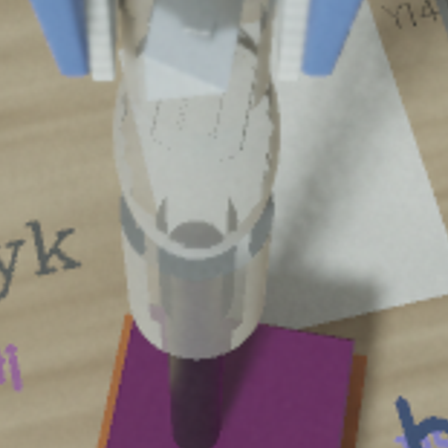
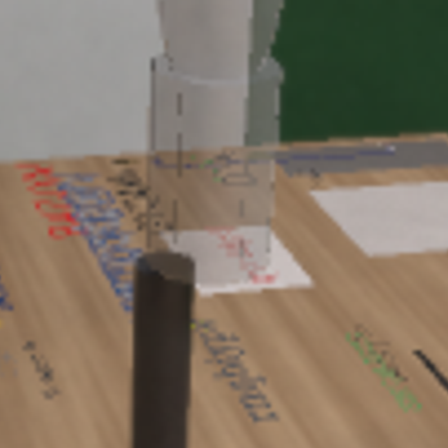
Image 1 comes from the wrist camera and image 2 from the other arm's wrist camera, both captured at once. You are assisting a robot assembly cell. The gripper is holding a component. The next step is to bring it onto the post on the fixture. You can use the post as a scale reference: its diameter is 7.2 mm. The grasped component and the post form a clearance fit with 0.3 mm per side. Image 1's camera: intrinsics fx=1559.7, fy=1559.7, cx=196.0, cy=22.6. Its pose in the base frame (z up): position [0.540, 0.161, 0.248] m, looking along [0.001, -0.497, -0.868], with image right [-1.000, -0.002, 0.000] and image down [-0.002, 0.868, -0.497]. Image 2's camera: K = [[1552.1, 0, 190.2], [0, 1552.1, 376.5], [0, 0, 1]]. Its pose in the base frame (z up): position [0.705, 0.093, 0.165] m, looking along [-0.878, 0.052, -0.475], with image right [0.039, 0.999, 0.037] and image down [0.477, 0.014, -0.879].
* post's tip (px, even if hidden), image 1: (195, 251)
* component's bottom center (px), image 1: (196, 294)
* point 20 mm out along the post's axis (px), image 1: (195, 174)
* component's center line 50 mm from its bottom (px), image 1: (196, 71)
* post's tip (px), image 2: (164, 263)
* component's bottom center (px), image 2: (207, 260)
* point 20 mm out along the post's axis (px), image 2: (170, 98)
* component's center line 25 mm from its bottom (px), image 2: (216, 51)
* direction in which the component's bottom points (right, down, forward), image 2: [-0.04, 0.88, 0.48]
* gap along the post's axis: 0.4 mm
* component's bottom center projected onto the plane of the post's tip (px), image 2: (207, 263)
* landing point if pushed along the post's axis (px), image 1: (196, 295)
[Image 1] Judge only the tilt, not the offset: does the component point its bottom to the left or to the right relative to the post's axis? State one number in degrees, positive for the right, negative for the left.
0
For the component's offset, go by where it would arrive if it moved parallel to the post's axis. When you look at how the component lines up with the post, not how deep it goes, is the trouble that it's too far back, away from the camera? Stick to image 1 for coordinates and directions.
No
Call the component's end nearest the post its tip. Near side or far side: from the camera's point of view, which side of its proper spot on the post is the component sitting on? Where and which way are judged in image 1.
Near side
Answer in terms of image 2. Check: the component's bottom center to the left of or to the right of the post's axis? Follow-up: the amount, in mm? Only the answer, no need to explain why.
right, 4.9 mm
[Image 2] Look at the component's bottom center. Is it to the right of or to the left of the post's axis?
right
